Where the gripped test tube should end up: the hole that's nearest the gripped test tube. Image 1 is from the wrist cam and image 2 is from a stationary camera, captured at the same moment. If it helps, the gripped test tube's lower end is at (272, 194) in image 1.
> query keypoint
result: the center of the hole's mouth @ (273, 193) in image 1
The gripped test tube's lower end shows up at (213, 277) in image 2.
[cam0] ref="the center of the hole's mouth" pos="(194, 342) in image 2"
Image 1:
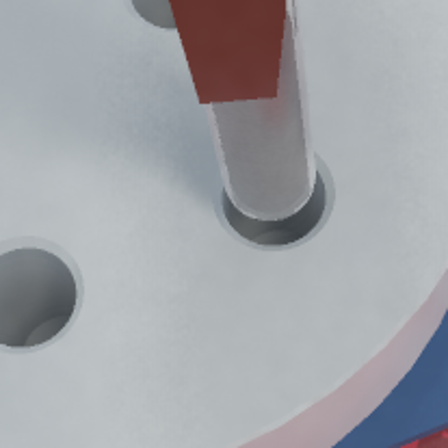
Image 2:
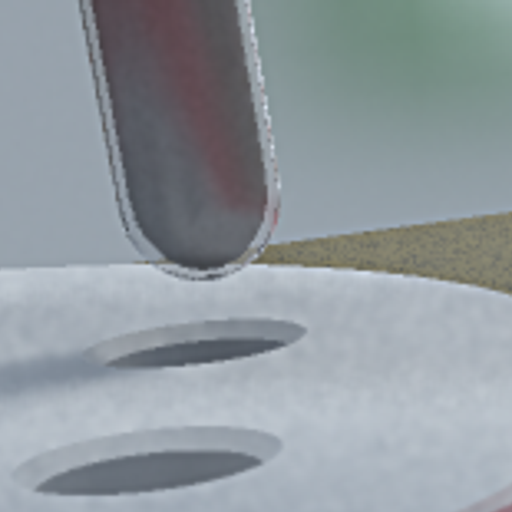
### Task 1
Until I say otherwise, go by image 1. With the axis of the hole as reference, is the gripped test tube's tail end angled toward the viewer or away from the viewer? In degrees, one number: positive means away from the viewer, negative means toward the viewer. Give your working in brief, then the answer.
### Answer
Leading end at (272, 194)
20 mm back along its center line: (260, 126)
If it were straight, that would be at (266, 133)
The difference has a component of 7.4 px away from the viewer
At about 7.05 px/mm, that's 7.4 / 7.05 = 1.0 mm
Its tail end leans asin(1.0 / 20) = 3° that way, so its leading end points toward the viewer
Answer: 3
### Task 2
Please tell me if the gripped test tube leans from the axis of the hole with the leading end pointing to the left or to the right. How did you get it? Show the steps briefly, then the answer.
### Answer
Leading end at (272, 194)
20 mm back along its center line: (260, 126)
If it were straight, that would be at (266, 133)
The difference has a component of 5.4 px to the left
At about 7.82 px/mm, that's 5.4 / 7.82 = 0.7 mm
Its tail end leans asin(0.7 / 20) = 2° that way, so its leading end points to the right
Answer: right
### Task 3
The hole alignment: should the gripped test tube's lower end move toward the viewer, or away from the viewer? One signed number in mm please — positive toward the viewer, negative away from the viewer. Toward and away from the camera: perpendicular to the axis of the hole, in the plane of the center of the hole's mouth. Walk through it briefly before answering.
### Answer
Image 1: leading end at (272, 194), hole at (273, 193)
Image 2: leading end at (213, 277), hole at (194, 342)
Let g be the gap along the axis, d the offset away from image 1's camera, and s the offset to the right in image 1
s ≈ -0.1 mm
In image 1 it looks -0.1 mm out along the axis: 0.4 g + 0.92 d = -0.1
In image 2 it looks 4.9 mm out along the axis: 0.98 g + 0.07 d + 0.17 s = 4.9
Solving: g = 5.2 mm, d = -2.4 mm
Answer: -2.4
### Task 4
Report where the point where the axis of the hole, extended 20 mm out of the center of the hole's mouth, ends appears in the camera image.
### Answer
(267, 134)
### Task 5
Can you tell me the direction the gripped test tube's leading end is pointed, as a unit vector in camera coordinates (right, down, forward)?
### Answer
[0.12, 0.39, 0.91]
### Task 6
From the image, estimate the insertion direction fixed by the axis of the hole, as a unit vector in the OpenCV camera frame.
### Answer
[0.08, 0.34, 0.94]
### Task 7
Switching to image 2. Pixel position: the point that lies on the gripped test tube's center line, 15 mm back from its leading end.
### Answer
(178, 83)
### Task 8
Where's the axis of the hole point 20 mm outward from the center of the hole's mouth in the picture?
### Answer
(163, 85)
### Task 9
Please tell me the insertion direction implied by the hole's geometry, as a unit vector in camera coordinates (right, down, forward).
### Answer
[0.10, 0.93, 0.35]
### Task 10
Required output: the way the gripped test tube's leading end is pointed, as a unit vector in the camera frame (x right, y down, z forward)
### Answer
[0.16, 0.92, 0.36]
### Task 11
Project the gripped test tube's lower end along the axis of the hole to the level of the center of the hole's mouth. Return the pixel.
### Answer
(221, 342)
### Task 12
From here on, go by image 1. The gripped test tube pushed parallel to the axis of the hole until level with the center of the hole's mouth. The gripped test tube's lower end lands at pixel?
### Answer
(273, 208)
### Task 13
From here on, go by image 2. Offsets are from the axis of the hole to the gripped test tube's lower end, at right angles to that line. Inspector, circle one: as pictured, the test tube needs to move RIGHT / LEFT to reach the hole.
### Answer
Left
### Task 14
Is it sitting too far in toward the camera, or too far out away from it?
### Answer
Too far in toward the camera
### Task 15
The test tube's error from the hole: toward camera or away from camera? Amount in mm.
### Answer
Toward camera, 1.0 mm.
